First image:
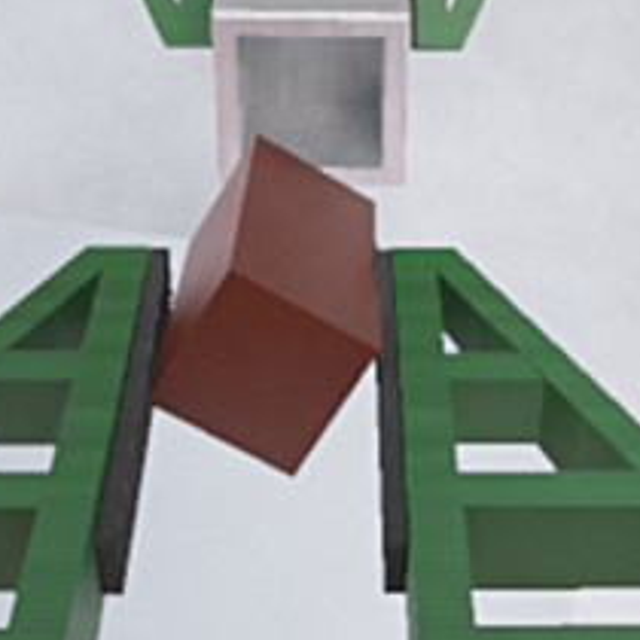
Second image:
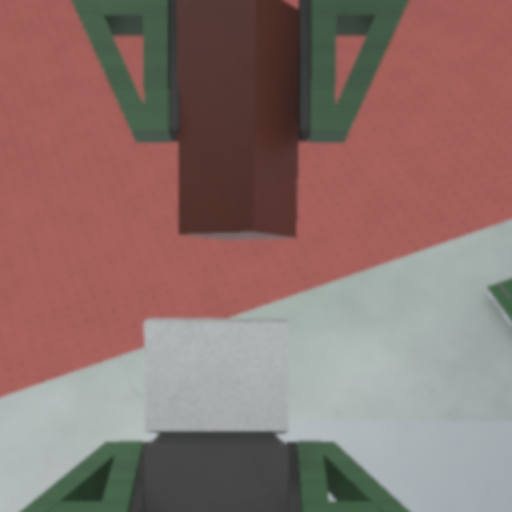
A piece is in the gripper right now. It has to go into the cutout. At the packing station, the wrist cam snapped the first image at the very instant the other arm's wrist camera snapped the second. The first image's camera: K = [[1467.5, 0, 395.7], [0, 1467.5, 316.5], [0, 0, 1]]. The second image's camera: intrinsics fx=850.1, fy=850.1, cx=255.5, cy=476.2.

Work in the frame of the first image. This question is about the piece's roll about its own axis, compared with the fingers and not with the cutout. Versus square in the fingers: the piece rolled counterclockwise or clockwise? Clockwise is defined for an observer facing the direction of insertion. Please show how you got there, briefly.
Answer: Across its tip, its midline runs from [221, 189] to [340, 255]
Square in the fingers, that would run from [213, 221] to [350, 223]
So it's rolled about 31° clockwise
So: clockwise

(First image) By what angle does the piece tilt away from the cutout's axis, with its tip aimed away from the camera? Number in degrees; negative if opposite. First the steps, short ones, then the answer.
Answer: Tip at [281, 222]
20 mm back along its center line: [268, 330]
If it were straight, that would be at [272, 375]
The difference has a component of 41.5 px closer to the camera
At about 11.84 px/mm, that's 41.5 / 11.84 = 3.5 mm
Its back end leans asin(3.5 / 20) = 10° that way, so its tip points farther from the camera
So: 10

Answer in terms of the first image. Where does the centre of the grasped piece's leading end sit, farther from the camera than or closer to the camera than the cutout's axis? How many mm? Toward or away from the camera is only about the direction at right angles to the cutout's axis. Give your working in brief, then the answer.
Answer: The first image: tip at [281, 222], cutout at [311, 104]
The second image: tip at [238, 236], cutout at [219, 328]
Let g be the gap along the axis, d the offset away from the first image's camera, and s the offset to the right in the first image
s ≈ -2.0 mm
In the first image it looks 9.4 mm out along the axis: 0.45 g + 0.89 d + 0.02 s = 9.4
In the second image it looks 11.6 mm out along the axis: 0.99 g - 0.14 d - 0.01 s = 11.6
Solving: g = 12.3 mm, d = 4.4 mm
So: 4.4 mm farther

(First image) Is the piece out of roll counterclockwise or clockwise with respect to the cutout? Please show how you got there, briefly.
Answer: Across its tip, its midline runs from [221, 189] to [340, 255]
Matched to the cutout, that would run from [213, 221] to [350, 223]
So it's rolled about 31° clockwise
So: clockwise

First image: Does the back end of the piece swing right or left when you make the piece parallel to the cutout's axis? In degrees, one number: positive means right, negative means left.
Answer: 1

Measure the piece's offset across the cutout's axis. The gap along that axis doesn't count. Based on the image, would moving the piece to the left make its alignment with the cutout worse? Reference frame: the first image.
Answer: Yes

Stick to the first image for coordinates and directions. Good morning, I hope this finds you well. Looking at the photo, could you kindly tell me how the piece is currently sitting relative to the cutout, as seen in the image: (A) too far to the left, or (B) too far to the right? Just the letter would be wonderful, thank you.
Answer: A

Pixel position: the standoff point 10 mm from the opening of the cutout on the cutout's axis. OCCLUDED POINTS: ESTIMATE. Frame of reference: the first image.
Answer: [309, 161]

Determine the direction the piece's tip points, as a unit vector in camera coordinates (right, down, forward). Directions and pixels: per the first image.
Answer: [-0.03, -0.42, 0.91]

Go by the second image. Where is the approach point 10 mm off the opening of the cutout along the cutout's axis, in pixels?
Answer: [219, 246]

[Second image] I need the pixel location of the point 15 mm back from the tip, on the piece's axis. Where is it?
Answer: [239, 110]

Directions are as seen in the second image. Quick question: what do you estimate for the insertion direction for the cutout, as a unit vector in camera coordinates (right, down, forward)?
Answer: [0.00, 1.00, 0.03]

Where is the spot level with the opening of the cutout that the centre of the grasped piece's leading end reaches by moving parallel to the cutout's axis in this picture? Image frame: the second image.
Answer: [238, 333]

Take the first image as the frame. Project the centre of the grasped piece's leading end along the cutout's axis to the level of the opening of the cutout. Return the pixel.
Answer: [286, 148]
